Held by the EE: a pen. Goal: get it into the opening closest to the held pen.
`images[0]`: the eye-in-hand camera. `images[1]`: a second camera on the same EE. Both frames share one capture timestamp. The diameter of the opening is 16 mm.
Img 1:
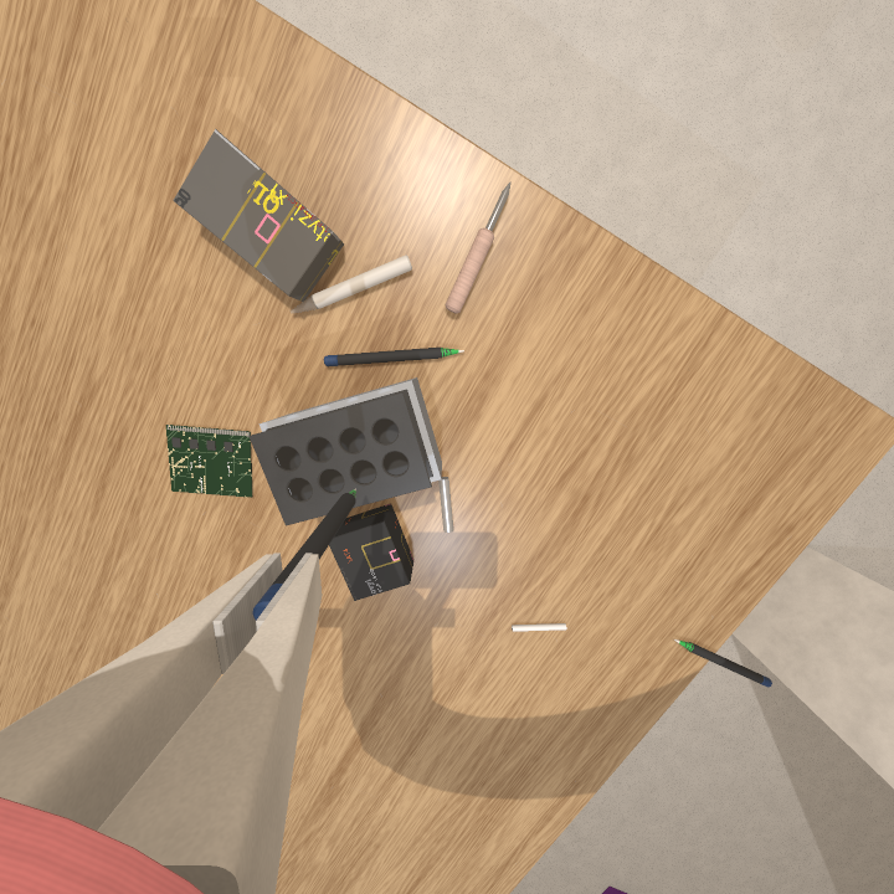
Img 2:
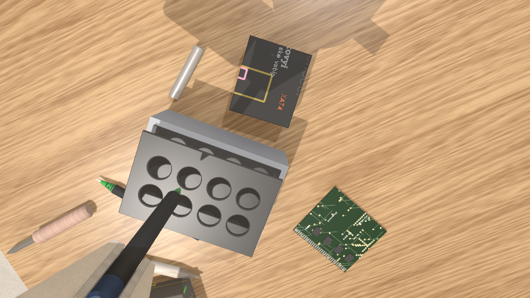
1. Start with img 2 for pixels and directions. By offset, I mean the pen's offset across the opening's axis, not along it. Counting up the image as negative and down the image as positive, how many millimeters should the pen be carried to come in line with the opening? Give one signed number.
+2.5 mm
